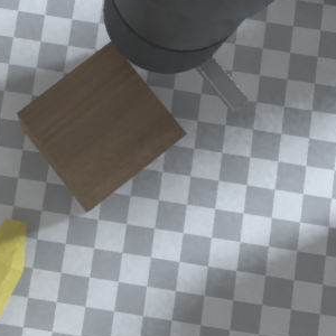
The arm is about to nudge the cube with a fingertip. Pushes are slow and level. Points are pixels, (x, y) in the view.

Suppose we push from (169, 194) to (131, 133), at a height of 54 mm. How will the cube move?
It slides, and turns counterclockwise by about 10° (seen from above).
